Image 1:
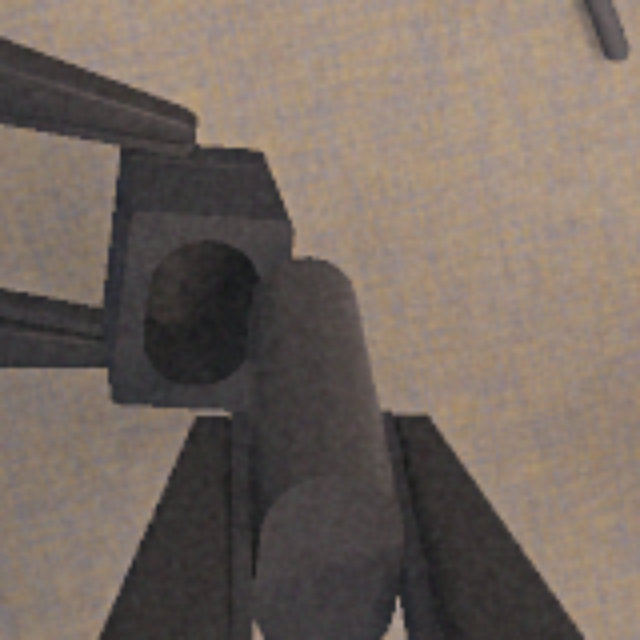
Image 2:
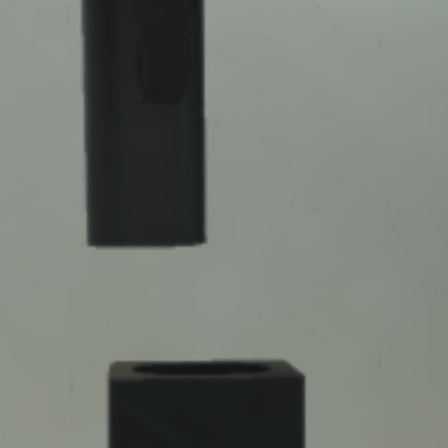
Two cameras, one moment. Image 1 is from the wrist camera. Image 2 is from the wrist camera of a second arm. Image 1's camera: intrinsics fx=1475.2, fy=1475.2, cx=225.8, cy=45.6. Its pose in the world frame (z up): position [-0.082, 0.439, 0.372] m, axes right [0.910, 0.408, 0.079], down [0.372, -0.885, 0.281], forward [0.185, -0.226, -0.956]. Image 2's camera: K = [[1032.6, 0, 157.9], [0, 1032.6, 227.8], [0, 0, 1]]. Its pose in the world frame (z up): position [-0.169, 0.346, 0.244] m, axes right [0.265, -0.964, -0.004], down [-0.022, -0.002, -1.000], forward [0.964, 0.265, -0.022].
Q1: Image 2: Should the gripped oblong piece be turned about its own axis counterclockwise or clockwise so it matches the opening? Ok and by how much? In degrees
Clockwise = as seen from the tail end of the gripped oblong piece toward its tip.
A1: 2° clockwise
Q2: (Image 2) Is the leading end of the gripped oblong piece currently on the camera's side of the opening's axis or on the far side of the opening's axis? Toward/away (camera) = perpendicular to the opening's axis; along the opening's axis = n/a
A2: far side
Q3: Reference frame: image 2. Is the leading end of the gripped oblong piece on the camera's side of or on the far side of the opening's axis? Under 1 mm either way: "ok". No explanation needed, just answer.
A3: far side
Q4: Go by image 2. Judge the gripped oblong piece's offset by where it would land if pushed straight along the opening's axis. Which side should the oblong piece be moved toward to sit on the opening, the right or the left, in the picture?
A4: right
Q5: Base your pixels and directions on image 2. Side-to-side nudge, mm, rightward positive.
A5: 7 mm
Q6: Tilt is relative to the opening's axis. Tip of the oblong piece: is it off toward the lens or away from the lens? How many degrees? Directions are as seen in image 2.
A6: Away from the lens, 7°
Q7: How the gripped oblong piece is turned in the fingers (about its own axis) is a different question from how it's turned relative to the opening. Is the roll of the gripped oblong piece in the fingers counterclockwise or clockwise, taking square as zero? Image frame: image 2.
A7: clockwise
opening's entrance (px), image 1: x=201, y=314
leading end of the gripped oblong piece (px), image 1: x=301, y=330
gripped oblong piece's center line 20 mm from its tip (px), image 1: x=312, y=433
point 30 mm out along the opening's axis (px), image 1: x=235, y=464
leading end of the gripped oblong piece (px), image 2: x=146, y=242
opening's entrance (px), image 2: x=201, y=368
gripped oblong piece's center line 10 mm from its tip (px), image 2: x=145, y=167
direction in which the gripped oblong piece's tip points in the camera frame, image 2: [0.02, 0.99, 0.10]
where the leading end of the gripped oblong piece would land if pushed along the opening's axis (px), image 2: x=148, y=362
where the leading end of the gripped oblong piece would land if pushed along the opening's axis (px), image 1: x=277, y=263
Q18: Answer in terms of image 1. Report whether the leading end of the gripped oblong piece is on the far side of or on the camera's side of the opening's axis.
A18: camera's side
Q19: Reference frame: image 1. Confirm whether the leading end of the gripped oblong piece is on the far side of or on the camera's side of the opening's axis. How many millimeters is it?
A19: 3 mm to the camera's side
